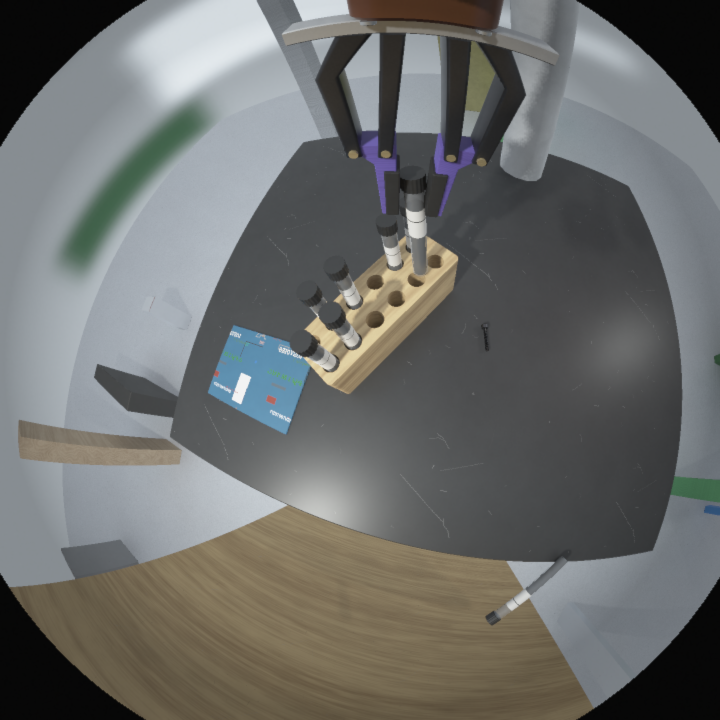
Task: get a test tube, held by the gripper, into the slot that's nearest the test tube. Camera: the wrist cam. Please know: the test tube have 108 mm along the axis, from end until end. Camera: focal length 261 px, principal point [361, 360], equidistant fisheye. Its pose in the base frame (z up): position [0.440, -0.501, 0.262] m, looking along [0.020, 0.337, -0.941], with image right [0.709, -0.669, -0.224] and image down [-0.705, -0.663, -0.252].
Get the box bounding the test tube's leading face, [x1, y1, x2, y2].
[413, 265, 426, 276]
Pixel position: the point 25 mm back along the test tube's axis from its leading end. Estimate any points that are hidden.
[419, 254]
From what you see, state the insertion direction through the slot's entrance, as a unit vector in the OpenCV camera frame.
[0.22, 0.25, 0.94]
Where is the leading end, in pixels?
[420, 271]
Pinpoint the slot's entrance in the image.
[416, 279]
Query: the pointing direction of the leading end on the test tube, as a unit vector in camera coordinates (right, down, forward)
[0.23, 0.25, 0.94]
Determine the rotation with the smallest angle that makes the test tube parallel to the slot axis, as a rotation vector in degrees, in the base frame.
[0, 0, 0]
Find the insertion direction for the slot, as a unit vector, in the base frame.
[0.00, 0.00, -1.00]
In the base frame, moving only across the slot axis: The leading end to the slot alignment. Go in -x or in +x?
-x
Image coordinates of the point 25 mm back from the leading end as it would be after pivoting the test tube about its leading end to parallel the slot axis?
[419, 254]
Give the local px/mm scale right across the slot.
1.1
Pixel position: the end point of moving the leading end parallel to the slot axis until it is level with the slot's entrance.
[420, 273]
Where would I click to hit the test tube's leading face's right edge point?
[426, 270]
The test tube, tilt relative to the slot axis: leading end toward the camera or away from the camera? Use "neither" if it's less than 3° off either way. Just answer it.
neither
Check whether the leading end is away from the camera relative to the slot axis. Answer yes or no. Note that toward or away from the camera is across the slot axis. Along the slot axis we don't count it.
Yes
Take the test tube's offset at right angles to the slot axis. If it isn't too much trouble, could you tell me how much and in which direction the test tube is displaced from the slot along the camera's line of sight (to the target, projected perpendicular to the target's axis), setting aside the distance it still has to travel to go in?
6.7 mm away from the camera
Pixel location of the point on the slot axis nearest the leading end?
[416, 277]
